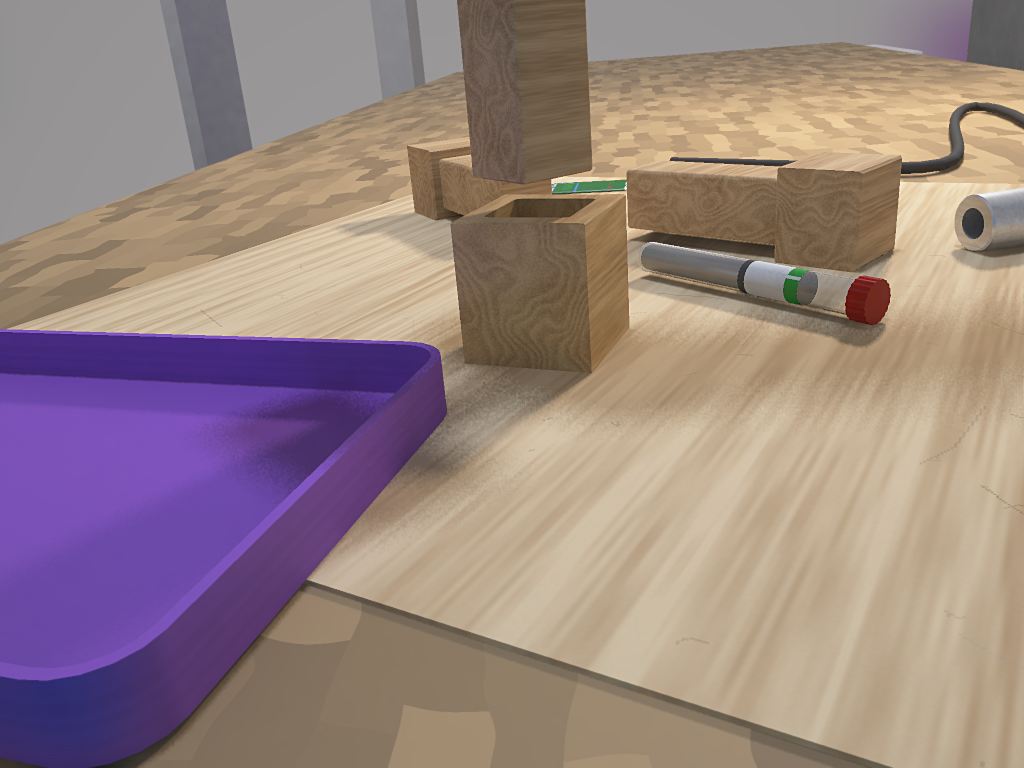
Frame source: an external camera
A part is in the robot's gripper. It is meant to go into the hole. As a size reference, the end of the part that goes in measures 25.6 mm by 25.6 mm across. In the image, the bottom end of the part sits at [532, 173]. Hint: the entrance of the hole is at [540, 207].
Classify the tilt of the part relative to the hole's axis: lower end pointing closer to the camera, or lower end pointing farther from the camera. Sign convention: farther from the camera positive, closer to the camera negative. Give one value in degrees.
0

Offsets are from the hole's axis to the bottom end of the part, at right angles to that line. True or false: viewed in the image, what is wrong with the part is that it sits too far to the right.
False

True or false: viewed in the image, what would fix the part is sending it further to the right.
True

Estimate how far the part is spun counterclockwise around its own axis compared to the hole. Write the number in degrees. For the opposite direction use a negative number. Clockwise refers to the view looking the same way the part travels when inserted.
-31

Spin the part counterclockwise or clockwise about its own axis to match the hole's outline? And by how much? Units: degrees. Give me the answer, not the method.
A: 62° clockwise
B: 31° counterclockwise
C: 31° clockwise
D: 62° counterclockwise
B
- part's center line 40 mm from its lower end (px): [522, 24]
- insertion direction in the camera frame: [0.08, 0.92, 0.38]
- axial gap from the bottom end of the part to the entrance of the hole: 9.8 mm
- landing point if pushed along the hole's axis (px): [534, 207]
